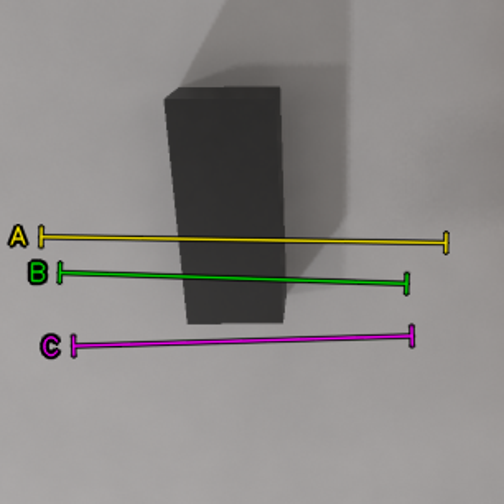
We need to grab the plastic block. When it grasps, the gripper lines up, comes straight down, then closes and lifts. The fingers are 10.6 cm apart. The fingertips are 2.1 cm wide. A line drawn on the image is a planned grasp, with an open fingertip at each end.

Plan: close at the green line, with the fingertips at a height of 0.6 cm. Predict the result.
It's held firmly, and lifts cleanly.
